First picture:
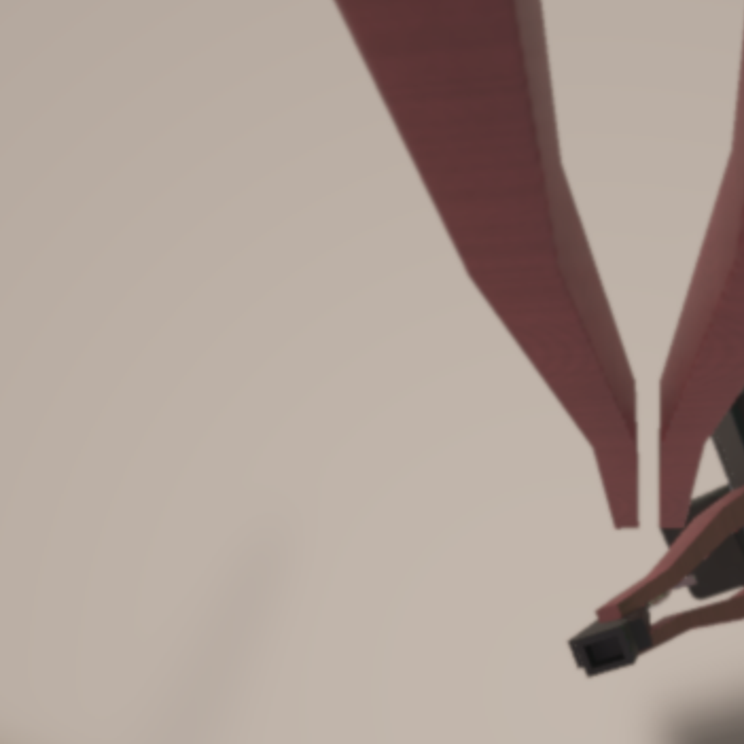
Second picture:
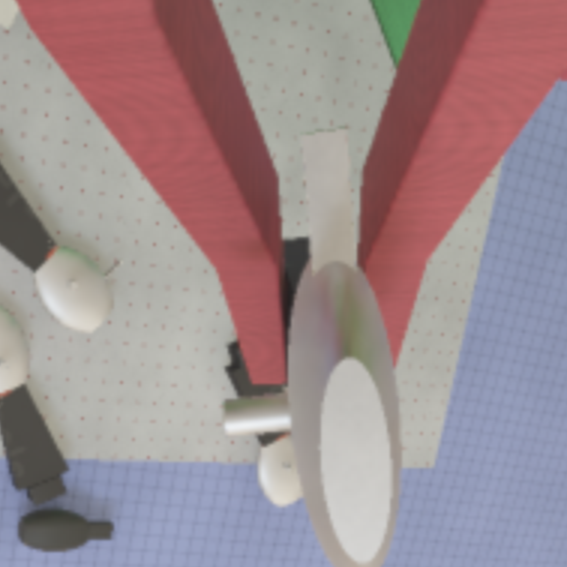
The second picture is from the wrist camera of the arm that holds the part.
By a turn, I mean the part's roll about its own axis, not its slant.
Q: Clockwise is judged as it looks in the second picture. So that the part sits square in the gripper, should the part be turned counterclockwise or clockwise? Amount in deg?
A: 4° clockwise

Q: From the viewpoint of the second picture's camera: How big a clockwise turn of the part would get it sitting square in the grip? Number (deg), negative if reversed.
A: 4
